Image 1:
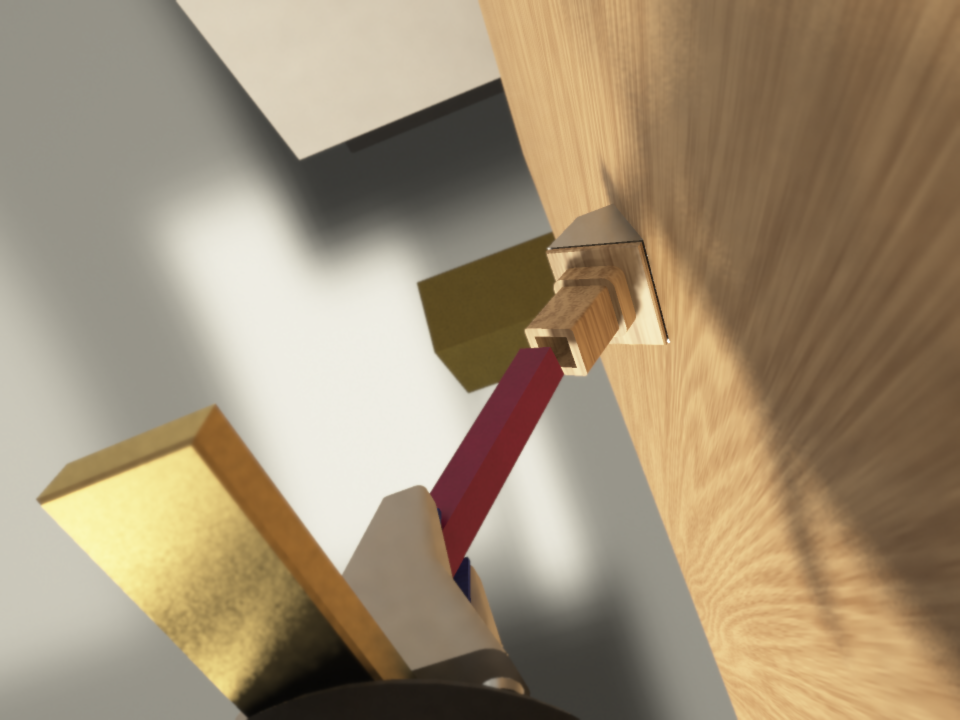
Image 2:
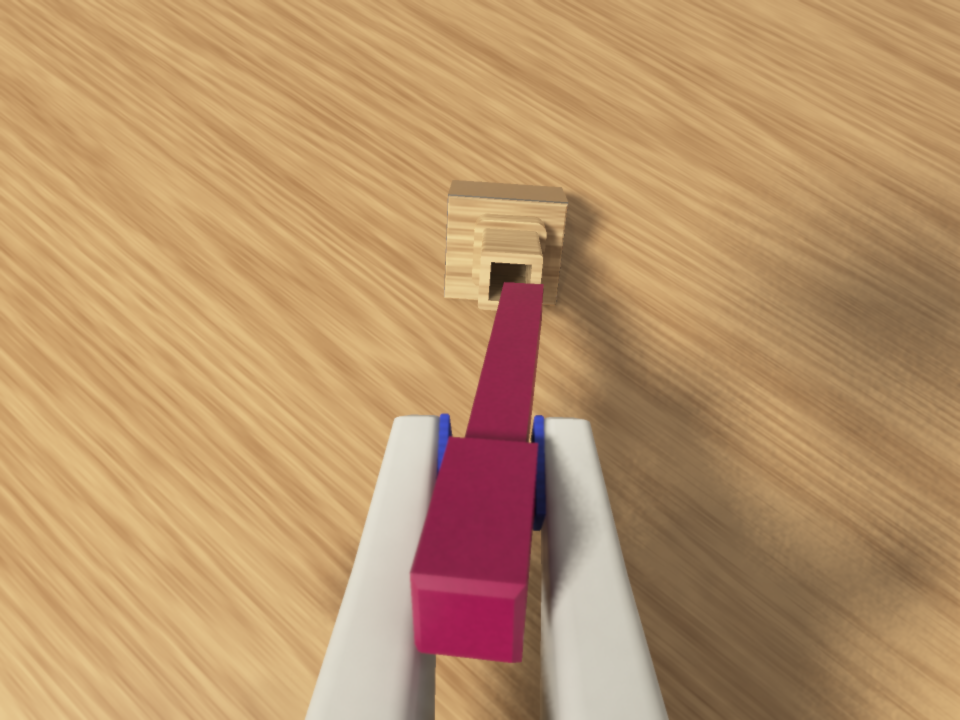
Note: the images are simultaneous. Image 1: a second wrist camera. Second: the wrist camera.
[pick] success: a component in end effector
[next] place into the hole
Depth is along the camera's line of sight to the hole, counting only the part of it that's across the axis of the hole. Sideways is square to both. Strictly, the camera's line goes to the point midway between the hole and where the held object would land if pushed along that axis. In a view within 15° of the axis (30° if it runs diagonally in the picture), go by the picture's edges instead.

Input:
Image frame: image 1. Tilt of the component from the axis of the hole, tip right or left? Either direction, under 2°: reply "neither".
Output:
left
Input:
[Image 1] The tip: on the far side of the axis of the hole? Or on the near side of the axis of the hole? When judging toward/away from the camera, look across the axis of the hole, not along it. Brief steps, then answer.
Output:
Image 1: tip at (542, 361), hole at (555, 352)
Image 2: tip at (523, 301), hole at (509, 282)
Let g be the gap along the axis, d the offset away from image 1's camera, and s the offset to the right in image 1
s ≈ -1.2 mm
In image 1 it looks 3.5 mm out along the axis: 0.74 g + 0.68 d = 3.5
In image 2 it looks 4.0 mm out along the axis: 0.34 g - 0.77 d + 0.55 s = 4.0
Solving: g = 7.3 mm, d = -2.8 mm
Final answer: near side
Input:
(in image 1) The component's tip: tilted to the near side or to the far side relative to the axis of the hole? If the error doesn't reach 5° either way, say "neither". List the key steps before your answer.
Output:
Tip at (542, 361)
30 mm back along its center line: (483, 460)
If it were straight, that would be at (472, 449)
The difference has a component of 2.4 px to the far side
At about 2.6 px/mm, that's 2.4 / 2.6 = 0.9 mm
Its rear end leans asin(0.9 / 30) = 2° that way, so its tip points to the near side
Final answer: neither
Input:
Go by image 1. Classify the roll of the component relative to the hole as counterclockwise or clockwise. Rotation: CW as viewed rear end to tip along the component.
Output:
counterclockwise
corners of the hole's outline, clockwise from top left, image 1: (534, 336), (566, 337), (577, 368), (545, 366)
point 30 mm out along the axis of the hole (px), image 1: (490, 435)
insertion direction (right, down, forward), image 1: [0.53, -0.59, 0.61]
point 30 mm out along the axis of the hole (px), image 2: (512, 339)
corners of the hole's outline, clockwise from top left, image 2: (490, 261), (532, 264), (528, 303), (488, 300)
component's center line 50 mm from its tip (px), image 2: (498, 440)
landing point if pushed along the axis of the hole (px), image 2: (521, 289)
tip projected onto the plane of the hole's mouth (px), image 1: (556, 342)
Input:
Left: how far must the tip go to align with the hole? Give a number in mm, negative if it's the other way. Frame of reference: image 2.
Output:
2.5
